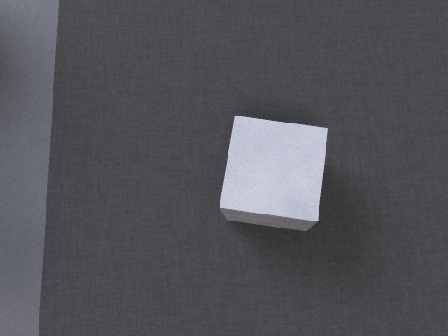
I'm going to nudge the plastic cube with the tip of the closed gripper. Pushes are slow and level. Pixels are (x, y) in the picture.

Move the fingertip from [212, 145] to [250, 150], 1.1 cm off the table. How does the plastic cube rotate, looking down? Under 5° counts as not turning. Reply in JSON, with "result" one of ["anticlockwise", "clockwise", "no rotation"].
{"result": "clockwise"}
